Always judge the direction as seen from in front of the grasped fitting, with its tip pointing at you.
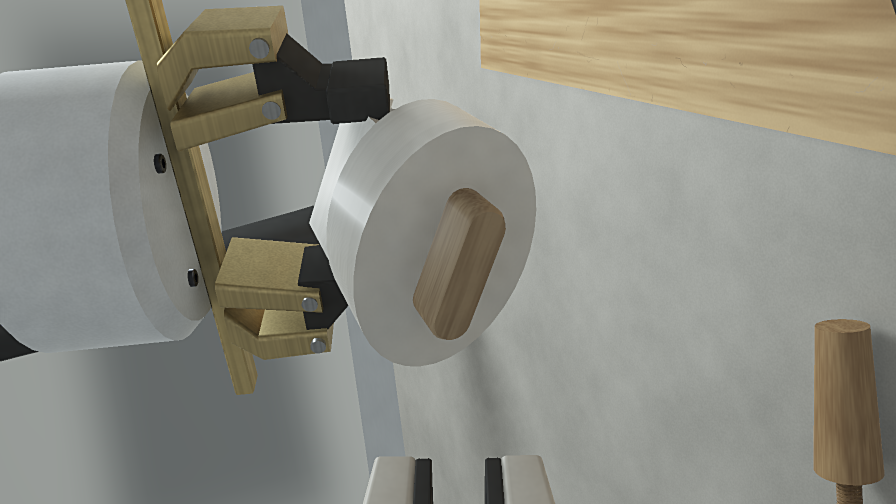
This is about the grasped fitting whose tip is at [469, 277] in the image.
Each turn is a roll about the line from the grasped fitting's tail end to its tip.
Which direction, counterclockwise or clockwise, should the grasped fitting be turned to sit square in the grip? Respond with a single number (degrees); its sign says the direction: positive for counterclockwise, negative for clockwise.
27
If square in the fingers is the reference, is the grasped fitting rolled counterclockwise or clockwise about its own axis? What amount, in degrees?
27° clockwise
